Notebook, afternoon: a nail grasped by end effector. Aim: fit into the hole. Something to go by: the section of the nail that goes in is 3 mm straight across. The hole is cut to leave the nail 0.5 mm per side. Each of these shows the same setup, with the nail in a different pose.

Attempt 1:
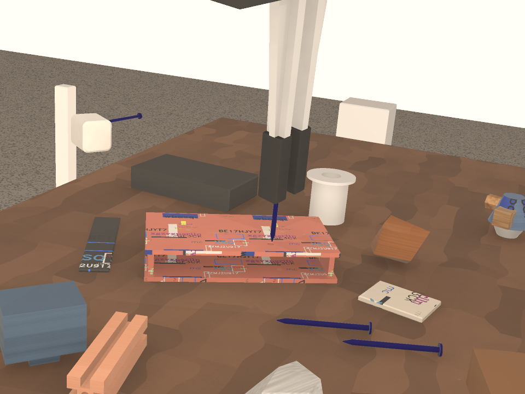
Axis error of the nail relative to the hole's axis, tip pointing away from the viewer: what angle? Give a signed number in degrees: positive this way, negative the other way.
0.2
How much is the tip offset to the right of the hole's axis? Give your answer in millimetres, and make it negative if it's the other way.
1
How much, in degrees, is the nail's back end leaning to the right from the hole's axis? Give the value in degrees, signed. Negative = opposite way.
0.9
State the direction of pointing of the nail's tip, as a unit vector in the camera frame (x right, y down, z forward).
[-0.10, 0.94, 0.33]

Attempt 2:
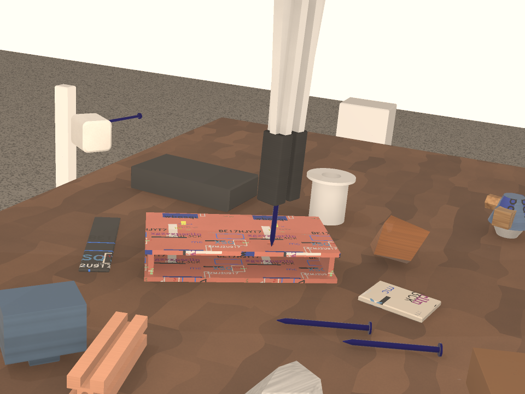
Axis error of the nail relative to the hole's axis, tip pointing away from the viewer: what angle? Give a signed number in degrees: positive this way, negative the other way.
2.4
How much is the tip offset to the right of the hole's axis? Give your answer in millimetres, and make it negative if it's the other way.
1
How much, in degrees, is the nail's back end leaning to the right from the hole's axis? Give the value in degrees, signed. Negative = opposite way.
1.3
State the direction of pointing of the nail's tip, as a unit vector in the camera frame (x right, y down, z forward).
[-0.10, 0.93, 0.36]

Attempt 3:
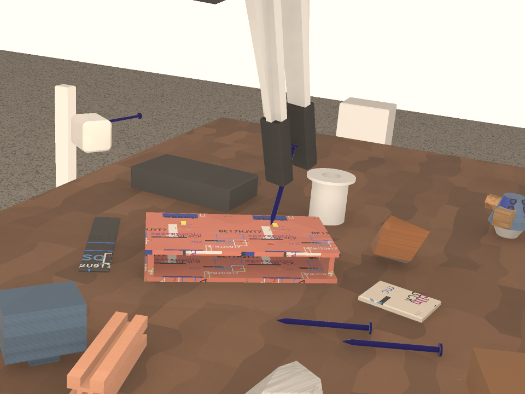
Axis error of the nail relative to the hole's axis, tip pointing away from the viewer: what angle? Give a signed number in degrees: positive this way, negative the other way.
-17.0
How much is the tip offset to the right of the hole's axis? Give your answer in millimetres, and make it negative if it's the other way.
-1
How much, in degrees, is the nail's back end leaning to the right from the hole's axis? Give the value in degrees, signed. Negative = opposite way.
10.7
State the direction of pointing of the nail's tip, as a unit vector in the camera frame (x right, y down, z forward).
[-0.27, 0.96, 0.03]

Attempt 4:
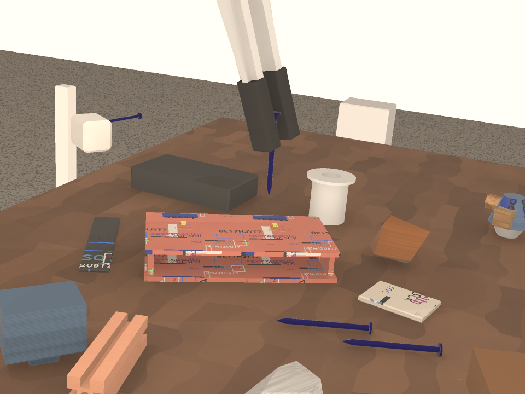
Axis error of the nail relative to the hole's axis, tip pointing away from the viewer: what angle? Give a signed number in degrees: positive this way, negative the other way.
-0.2
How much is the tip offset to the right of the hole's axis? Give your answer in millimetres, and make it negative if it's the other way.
-4
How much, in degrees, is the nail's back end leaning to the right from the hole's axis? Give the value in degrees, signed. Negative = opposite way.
-1.0
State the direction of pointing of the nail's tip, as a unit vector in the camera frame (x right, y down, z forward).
[-0.06, 0.95, 0.32]
